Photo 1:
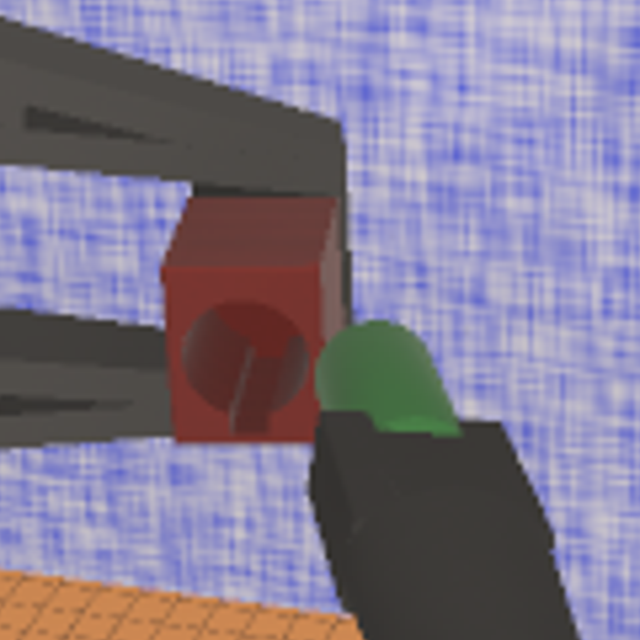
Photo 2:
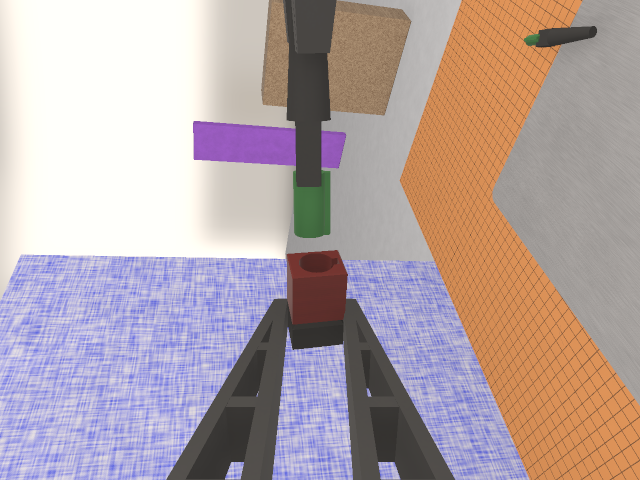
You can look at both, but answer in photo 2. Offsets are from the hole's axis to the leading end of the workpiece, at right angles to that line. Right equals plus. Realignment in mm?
2 mm
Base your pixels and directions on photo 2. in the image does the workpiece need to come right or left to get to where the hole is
right
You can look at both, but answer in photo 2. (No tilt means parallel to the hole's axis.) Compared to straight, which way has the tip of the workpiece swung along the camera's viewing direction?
Toward the camera
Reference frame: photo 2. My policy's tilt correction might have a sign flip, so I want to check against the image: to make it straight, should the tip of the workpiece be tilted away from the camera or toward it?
The tip should be tilted away from the camera.
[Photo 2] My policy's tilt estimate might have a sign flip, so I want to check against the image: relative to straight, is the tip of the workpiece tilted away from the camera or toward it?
The tip is tilted toward the camera.
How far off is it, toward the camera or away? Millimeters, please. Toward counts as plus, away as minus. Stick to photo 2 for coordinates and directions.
-10 mm
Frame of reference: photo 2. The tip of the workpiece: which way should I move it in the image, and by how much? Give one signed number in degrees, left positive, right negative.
2°
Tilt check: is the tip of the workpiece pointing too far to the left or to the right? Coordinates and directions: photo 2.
right
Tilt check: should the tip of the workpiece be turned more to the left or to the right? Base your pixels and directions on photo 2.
left
